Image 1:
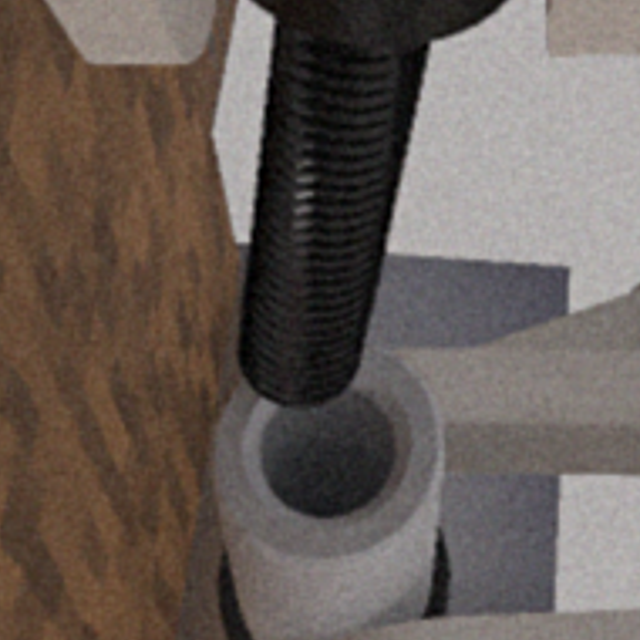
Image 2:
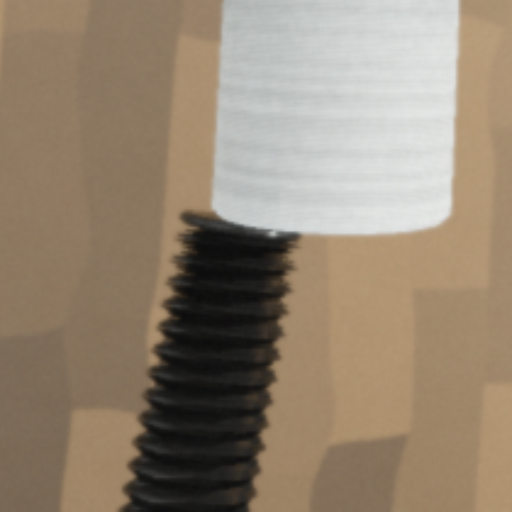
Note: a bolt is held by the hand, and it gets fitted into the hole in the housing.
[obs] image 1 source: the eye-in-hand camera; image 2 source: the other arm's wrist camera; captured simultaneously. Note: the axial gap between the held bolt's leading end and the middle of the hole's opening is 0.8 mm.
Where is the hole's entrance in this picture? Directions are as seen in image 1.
(327, 444)

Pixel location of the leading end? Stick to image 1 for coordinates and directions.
(299, 354)

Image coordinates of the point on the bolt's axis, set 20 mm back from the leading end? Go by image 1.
(330, 167)

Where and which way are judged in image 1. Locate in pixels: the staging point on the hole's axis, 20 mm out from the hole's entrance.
(320, 312)

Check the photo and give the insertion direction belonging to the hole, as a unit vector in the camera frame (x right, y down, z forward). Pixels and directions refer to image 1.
[-0.08, 0.59, 0.81]

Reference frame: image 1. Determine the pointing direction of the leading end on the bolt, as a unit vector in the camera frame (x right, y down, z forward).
[-0.18, 0.68, 0.71]

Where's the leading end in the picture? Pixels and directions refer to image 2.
(242, 219)

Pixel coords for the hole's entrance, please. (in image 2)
(332, 214)

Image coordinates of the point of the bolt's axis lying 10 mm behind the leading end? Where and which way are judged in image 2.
(210, 388)

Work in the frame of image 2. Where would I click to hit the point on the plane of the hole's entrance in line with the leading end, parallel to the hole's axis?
(243, 207)

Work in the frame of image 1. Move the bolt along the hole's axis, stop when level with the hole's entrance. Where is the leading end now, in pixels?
(299, 359)

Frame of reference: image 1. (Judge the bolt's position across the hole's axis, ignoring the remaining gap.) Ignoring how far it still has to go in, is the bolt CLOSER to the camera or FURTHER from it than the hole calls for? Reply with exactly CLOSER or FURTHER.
FURTHER

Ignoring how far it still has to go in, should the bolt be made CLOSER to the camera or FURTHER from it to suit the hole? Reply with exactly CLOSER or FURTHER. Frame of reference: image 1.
CLOSER

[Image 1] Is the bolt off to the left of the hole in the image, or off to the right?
It's off to the left.

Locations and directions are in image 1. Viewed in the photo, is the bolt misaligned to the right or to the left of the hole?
Left

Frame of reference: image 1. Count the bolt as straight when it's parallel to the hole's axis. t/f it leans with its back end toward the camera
false

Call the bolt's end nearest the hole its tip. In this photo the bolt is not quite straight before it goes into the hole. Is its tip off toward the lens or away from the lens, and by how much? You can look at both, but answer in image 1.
Toward the lens, 7°

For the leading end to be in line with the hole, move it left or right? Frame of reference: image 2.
right

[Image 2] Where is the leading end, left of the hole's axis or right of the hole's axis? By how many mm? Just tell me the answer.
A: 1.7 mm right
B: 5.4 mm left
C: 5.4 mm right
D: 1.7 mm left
B

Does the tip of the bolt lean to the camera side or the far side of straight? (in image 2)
It leans to the far side, by 6°.

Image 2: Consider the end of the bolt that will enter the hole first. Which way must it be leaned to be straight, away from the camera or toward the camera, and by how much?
Toward the camera, 6°
